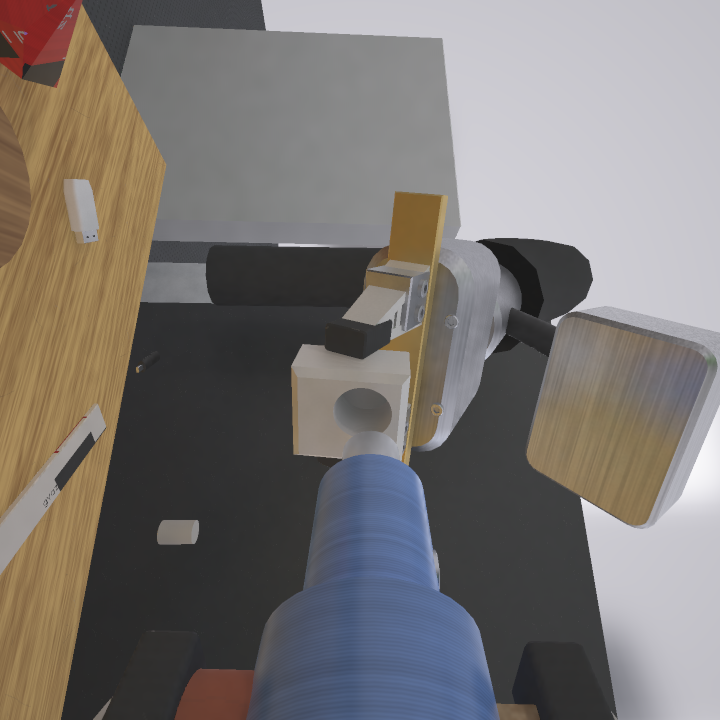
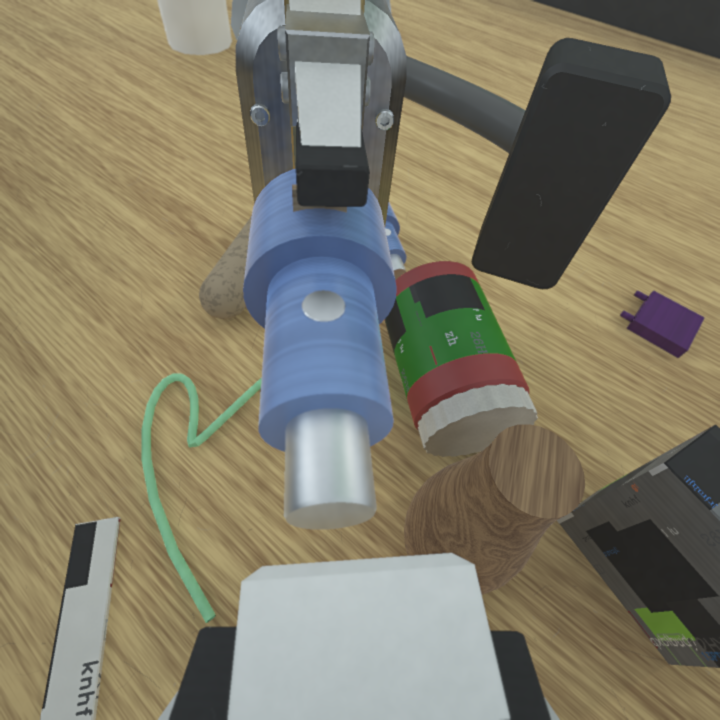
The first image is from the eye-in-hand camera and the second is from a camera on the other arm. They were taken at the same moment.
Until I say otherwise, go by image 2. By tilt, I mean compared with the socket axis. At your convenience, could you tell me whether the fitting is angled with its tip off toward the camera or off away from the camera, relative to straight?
Away
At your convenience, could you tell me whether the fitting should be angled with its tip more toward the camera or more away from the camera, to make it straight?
Toward
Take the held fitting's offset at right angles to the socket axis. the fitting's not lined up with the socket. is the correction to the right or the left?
to the right
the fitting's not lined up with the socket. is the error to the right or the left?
to the left
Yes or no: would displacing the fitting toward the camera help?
No
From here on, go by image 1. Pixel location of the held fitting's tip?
[370, 452]
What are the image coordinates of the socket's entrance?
[362, 413]
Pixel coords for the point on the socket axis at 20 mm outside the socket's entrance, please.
[355, 464]
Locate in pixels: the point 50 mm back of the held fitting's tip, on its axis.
[371, 686]
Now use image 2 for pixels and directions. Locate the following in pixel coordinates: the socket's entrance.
[374, 577]
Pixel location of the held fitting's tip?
[330, 516]
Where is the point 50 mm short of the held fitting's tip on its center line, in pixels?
[320, 283]
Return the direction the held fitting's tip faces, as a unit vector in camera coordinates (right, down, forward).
[0.09, 0.79, -0.61]
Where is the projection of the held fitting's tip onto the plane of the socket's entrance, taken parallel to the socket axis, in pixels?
[332, 574]
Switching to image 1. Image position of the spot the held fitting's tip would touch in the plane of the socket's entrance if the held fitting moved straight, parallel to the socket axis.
[372, 434]
